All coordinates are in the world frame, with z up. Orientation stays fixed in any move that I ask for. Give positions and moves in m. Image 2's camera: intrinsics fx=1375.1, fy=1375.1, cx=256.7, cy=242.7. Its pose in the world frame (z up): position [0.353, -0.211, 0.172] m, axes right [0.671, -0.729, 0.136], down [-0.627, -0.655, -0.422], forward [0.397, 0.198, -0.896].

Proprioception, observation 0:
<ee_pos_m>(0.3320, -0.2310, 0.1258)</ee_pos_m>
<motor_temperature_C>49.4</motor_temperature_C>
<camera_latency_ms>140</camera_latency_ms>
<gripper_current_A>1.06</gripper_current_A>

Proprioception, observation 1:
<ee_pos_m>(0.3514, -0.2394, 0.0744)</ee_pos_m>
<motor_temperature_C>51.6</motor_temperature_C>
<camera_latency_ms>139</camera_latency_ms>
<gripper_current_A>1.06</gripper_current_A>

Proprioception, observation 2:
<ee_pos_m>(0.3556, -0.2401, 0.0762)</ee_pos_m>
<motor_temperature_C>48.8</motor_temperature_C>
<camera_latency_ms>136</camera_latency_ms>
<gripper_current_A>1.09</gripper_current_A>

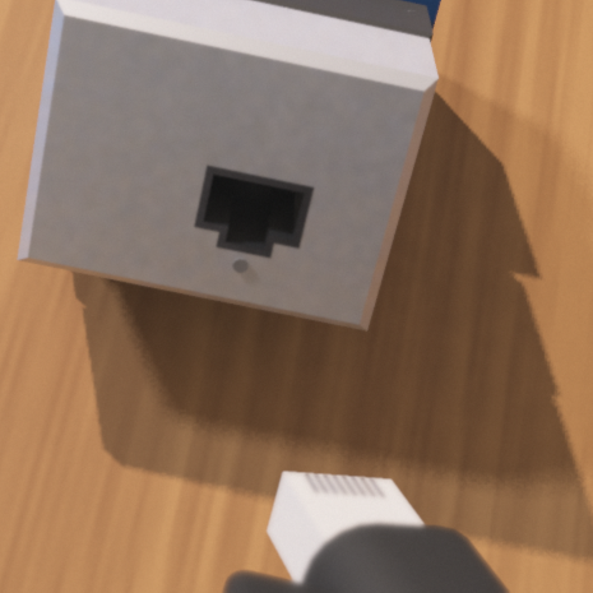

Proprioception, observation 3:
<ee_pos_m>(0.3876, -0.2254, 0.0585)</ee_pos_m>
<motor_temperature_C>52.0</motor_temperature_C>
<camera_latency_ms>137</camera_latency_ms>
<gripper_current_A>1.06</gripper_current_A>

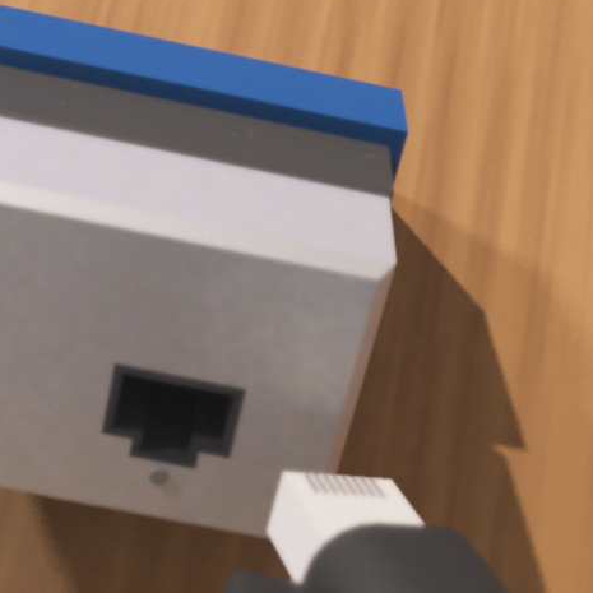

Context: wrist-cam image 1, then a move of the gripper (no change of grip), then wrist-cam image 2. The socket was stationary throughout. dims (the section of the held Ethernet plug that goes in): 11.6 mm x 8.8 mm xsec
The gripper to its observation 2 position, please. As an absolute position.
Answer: (0.3556, -0.2401, 0.0762)
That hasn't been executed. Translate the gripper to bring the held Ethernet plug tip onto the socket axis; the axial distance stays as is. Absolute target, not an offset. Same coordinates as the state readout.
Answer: (0.3785, -0.2113, 0.0588)
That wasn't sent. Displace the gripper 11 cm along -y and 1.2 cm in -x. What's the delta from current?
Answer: (-0.0120, -0.1100, 0.0000)
